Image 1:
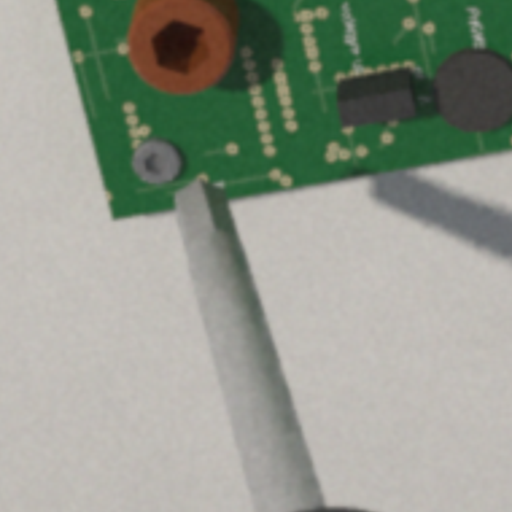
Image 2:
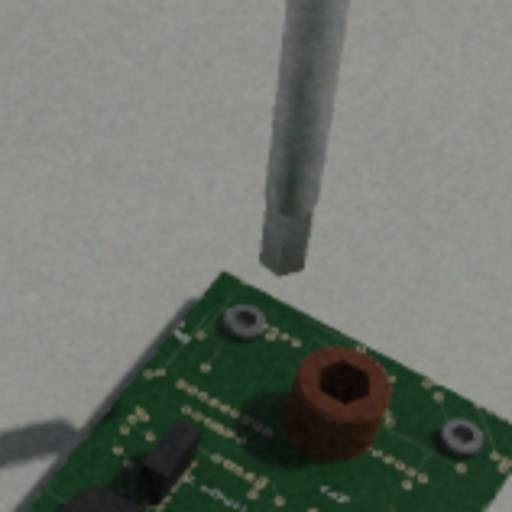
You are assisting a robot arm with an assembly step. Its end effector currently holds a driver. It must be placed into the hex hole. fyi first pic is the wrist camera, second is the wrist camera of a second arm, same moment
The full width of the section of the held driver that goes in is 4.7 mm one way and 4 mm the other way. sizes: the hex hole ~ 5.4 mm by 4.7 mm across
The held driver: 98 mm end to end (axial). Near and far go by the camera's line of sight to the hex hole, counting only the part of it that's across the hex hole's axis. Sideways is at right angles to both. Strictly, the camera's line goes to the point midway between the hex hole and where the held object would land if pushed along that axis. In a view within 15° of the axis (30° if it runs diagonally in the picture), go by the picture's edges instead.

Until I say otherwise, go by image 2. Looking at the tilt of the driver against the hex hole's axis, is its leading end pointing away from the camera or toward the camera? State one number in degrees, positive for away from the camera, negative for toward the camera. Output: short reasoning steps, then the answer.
If it were straight, the driver would be seen about 43° from end-on
It's seen about 33° from end-on
Its tail end leans 43 - 33 = 10° toward the camera, so its leading end points away from the camera
Answer: +10

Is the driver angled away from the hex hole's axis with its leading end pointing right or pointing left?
right

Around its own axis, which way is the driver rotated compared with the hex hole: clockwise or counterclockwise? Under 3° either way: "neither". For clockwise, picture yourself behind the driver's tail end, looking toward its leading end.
clockwise

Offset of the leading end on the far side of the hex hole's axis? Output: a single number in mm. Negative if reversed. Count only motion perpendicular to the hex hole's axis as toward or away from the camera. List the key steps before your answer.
Image 2: leading end at (283, 257), hex hole at (344, 382)
Image 1: leading end at (199, 202), hex hole at (180, 47)
Let g be the gap along the axis, d the offset away from image 2's camera, and s the offset to the right in image 2
s ≈ -8.9 mm
In image 2 it looks 8.9 mm out along the axis: 0.65 g + 0.76 d + 0.03 s = 8.9
In image 1 it looks 4.2 mm across the axis (right is positive): -0.78 d - 0.62 s = 4.2
Solving: g = 12.1 mm, d = 1.7 mm
Answer: +1.7

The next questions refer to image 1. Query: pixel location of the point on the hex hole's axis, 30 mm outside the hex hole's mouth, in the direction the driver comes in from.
(146, 206)

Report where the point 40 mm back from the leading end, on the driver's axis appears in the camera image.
(274, 456)

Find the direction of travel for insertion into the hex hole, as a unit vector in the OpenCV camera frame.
[0.00, -0.34, 0.94]

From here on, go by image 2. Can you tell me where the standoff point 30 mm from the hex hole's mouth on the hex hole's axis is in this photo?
(427, 155)

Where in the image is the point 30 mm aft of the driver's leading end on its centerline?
(312, 43)

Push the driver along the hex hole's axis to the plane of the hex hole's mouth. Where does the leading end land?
(258, 342)

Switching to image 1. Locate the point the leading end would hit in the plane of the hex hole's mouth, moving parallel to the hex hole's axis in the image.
(210, 139)
